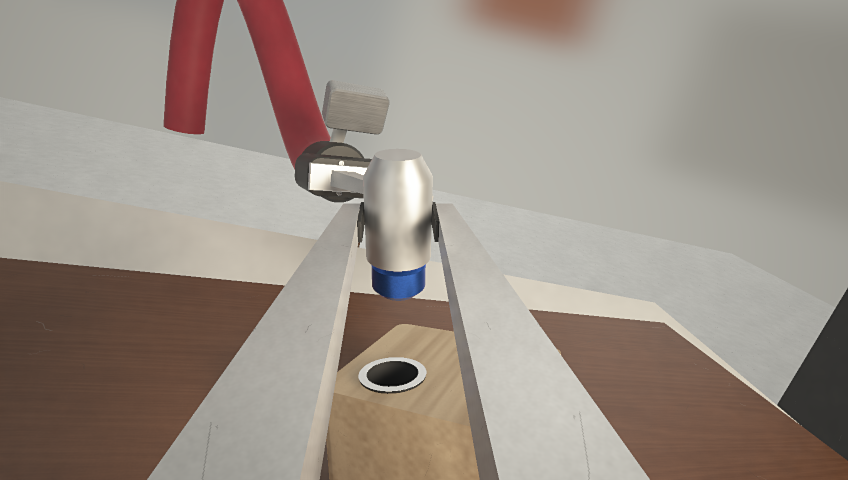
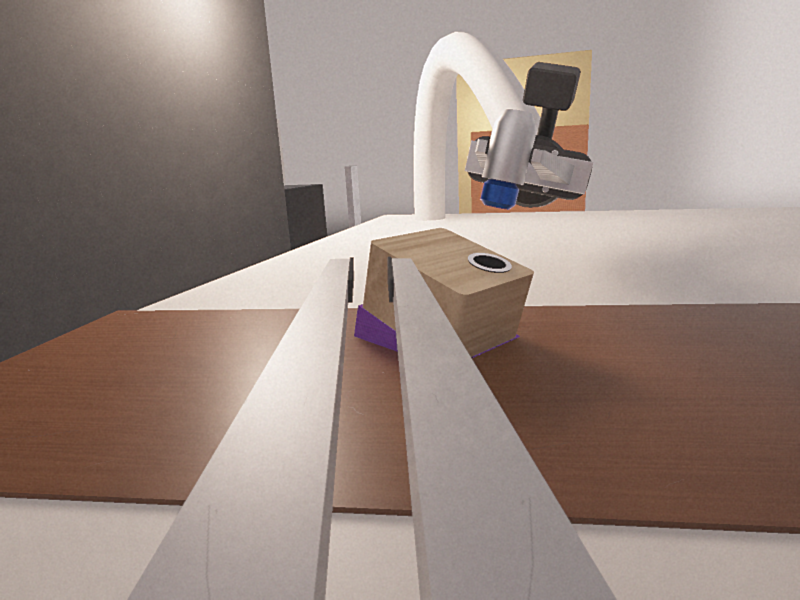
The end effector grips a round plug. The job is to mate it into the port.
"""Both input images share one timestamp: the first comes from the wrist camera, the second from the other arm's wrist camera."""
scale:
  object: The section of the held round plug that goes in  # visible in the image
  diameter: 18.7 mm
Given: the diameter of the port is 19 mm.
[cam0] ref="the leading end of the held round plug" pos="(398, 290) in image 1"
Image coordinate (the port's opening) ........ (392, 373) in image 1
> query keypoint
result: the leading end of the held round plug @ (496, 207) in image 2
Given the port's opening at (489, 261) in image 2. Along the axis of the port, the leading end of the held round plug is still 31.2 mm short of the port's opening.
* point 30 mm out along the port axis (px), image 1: (389, 295)
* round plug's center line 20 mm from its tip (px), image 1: (398, 239)
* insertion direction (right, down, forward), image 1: [0.02, 0.98, 0.21]
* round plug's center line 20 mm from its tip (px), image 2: (505, 169)
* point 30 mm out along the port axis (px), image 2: (502, 210)
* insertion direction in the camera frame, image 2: [-0.14, 0.88, 0.46]
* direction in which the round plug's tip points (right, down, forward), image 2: [-0.19, 0.95, 0.24]
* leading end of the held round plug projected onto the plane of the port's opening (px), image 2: (483, 260)
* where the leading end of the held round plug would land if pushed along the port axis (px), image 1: (401, 371)
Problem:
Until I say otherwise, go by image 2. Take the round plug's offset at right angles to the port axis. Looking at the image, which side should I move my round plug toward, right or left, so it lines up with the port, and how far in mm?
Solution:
Right, 3.4 mm
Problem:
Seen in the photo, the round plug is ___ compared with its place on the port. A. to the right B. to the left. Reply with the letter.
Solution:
B
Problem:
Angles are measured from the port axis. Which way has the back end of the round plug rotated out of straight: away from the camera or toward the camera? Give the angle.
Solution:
Away from the camera, 14°
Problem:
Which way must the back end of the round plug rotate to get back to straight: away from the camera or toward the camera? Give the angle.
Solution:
Toward the camera, 14°
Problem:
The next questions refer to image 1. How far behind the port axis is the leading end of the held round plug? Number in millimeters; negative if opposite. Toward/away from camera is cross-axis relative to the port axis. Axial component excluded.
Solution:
0.6
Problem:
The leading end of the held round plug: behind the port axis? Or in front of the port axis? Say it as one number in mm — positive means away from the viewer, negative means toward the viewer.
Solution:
0.6
